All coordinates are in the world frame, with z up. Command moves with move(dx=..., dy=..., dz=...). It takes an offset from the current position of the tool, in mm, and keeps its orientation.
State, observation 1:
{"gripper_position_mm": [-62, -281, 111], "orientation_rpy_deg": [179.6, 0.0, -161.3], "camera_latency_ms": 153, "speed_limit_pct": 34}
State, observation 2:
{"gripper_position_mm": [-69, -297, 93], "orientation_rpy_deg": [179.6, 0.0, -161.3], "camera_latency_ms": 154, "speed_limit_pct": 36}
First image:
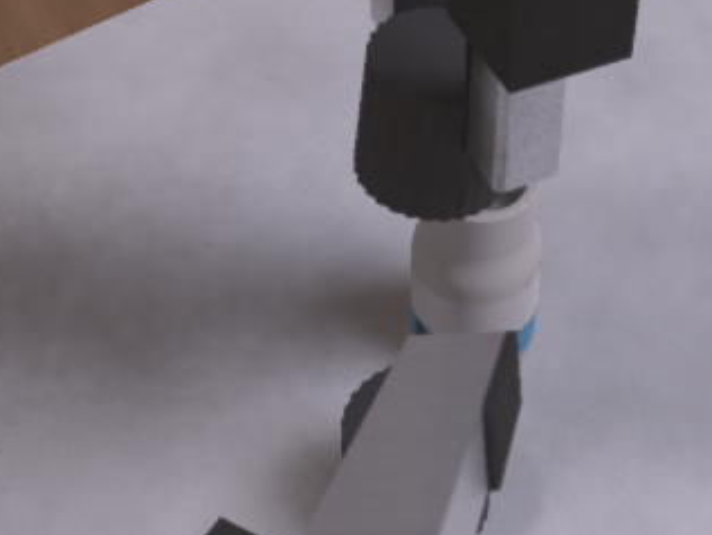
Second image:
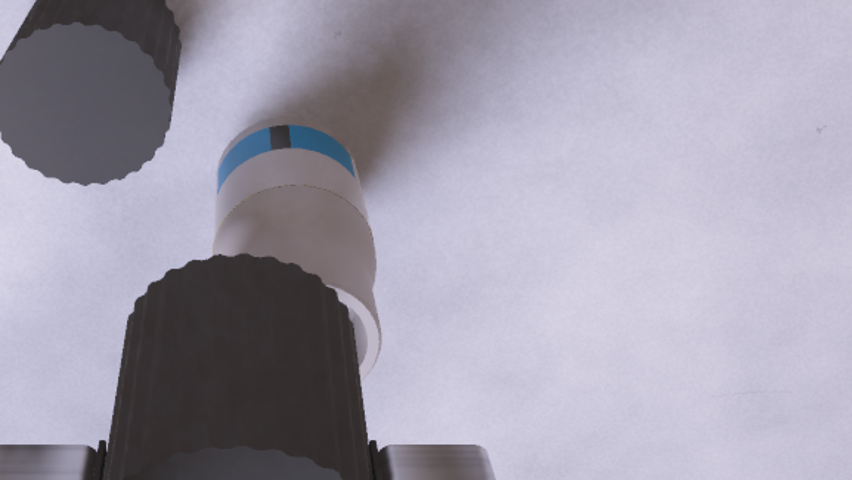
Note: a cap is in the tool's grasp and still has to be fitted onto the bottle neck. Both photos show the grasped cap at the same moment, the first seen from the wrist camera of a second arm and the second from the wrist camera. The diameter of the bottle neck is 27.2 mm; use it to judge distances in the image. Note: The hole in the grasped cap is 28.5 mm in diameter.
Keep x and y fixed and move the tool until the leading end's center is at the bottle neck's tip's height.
move(dx=0, dy=0, dz=-19)
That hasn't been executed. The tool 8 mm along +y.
move(dx=0, dy=8, dz=0)
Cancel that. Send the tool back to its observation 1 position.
move(dx=7, dy=16, dz=18)
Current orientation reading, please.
[179.6, 0.0, -161.3]
